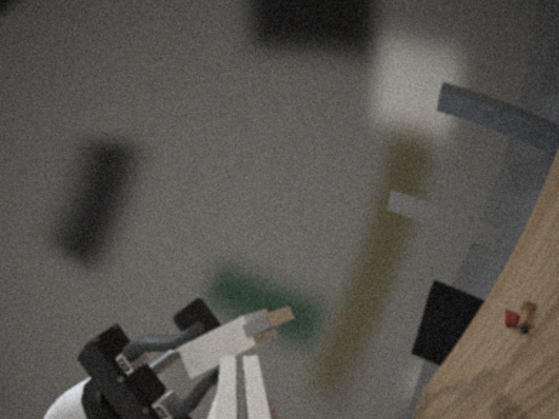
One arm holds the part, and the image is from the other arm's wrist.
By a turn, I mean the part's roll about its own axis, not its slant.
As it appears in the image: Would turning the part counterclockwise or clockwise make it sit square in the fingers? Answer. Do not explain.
counterclockwise
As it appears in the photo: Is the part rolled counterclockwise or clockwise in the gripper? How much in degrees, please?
clockwise, 19°
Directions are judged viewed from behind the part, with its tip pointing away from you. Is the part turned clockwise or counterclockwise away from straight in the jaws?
counterclockwise
